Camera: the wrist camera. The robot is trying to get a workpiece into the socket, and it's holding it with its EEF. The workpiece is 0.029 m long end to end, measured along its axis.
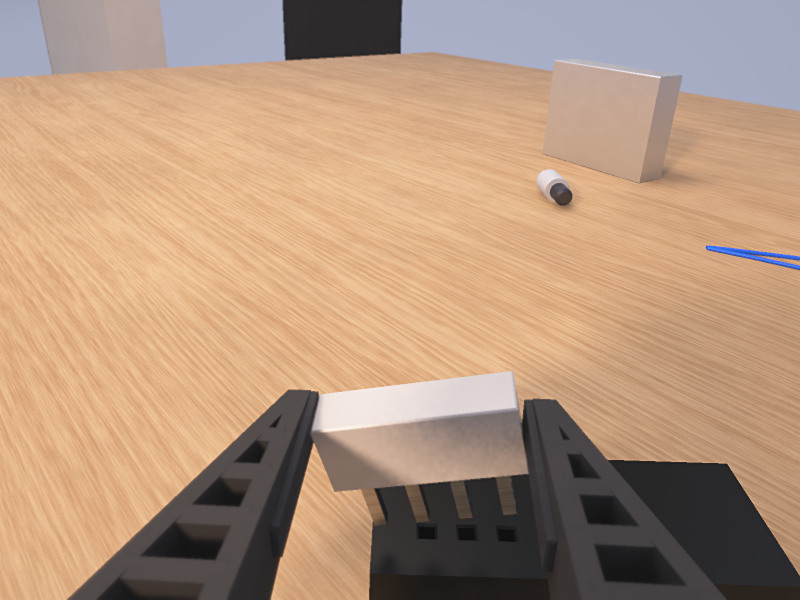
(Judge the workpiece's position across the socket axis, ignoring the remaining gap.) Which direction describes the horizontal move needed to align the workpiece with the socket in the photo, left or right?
Right

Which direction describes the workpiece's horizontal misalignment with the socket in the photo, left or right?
Left

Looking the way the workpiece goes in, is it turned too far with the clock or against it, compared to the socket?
With it

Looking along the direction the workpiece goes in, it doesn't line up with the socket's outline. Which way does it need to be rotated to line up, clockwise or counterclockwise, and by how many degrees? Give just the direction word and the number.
counterclockwise 4

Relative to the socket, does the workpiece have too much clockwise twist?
Yes.

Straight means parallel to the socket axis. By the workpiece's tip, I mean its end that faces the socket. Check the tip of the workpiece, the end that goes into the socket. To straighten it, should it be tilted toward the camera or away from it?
Toward the camera

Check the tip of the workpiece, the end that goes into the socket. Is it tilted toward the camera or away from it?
Away from it

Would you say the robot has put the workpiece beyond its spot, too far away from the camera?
No

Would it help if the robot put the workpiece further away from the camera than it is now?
Yes

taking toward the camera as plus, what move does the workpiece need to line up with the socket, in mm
-6.8 mm

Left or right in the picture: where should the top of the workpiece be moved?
Right
